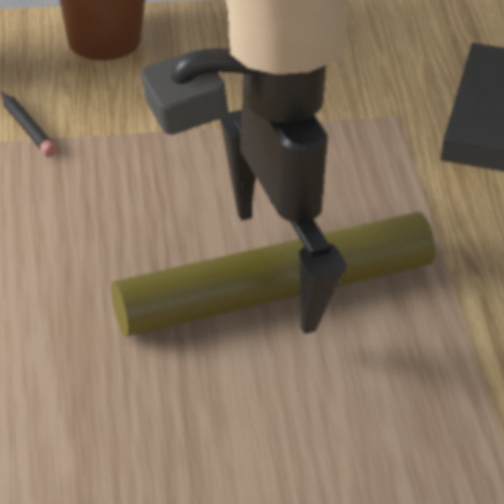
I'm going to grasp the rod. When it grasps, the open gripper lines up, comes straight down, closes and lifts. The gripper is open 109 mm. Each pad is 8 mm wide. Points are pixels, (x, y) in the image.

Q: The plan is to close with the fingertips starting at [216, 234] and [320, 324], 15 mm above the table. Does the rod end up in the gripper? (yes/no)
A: yes
